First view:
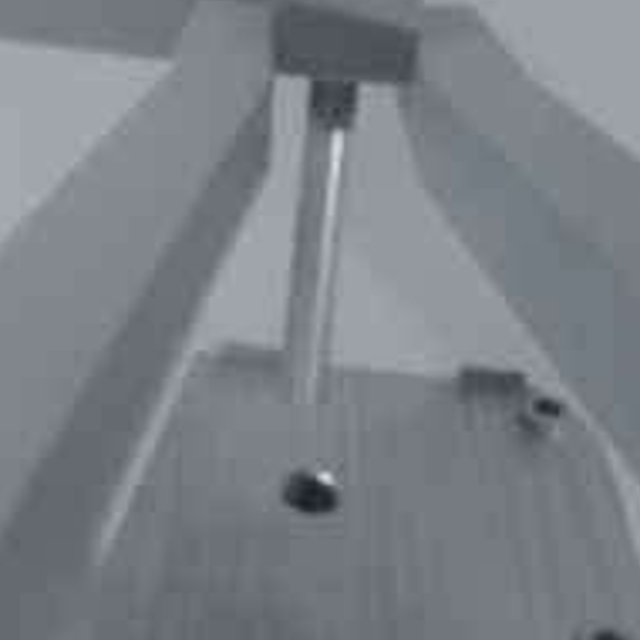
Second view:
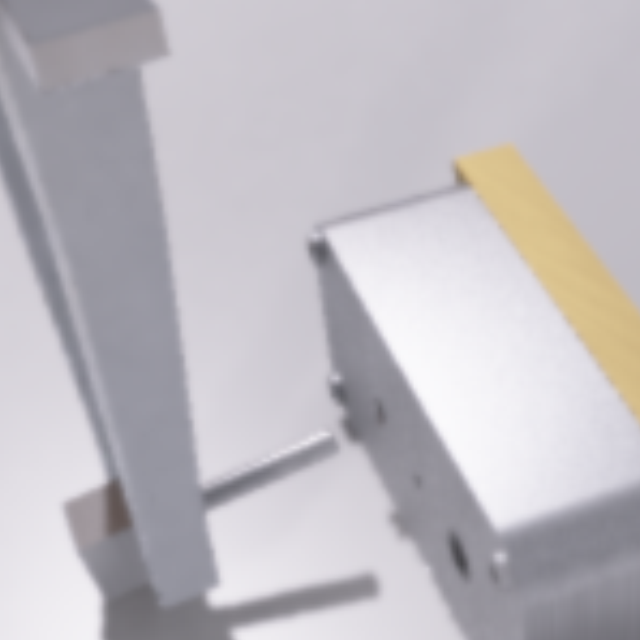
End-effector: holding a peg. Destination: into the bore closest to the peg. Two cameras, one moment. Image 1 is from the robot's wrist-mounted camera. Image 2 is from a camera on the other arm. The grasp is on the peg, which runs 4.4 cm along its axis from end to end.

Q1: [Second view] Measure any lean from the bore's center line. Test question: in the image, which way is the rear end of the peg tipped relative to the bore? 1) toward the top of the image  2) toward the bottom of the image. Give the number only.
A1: 2
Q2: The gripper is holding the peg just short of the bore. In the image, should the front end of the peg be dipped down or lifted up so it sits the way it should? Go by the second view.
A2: down
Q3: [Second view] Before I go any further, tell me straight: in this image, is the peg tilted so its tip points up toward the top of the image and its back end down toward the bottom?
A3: Yes
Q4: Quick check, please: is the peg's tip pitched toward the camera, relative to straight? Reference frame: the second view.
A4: Yes
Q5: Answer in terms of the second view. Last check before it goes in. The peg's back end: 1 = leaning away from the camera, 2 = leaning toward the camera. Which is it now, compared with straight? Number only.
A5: 1
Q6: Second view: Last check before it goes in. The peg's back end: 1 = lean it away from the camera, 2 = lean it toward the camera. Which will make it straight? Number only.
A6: 2
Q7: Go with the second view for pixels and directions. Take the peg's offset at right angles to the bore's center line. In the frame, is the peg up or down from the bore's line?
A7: It's down from the line in the frame.
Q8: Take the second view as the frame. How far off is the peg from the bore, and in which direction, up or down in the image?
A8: 2 mm down
